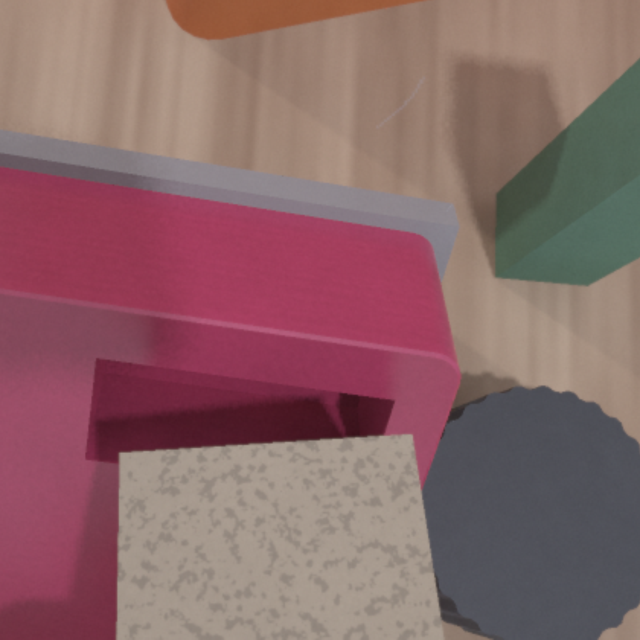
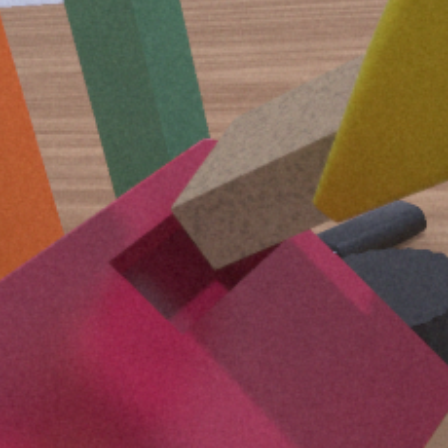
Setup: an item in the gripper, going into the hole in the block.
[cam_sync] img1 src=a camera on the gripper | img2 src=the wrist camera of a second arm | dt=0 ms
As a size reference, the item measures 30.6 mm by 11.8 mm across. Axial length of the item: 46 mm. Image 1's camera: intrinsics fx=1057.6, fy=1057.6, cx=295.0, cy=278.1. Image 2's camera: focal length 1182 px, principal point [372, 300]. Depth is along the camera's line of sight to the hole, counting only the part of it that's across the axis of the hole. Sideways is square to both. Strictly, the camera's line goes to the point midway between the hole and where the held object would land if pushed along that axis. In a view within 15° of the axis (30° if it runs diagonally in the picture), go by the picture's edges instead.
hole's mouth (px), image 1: [237, 430]
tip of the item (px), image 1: [267, 467]
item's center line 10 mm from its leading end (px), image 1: [273, 556]
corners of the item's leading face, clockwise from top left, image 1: [119, 452], [412, 434], [401, 480], [132, 498]
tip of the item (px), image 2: [225, 190]
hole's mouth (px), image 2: [204, 249]
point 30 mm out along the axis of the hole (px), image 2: [301, 136]
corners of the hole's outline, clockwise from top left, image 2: [107, 262], [223, 174], [287, 238], [182, 334]
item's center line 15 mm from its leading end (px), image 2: [299, 155]
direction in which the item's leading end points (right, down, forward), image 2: [-0.83, 0.32, 0.46]
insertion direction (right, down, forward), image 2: [-0.57, 0.53, 0.62]
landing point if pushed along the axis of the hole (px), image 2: [196, 224]
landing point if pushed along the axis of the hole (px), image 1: [268, 409]
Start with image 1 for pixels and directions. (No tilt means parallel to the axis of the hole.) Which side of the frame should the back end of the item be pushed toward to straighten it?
Left
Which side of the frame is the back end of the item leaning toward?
Right
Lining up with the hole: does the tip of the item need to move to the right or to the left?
left
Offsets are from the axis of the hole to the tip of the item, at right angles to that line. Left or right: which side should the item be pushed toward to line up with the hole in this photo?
left
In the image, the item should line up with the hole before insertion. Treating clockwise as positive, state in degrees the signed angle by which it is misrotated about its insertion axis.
-10.8°
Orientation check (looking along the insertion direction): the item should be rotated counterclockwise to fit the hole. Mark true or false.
False
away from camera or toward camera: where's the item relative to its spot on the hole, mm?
toward camera, 3.5 mm
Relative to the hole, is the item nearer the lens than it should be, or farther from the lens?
Nearer
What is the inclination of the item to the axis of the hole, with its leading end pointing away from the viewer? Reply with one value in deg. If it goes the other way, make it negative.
-21.1
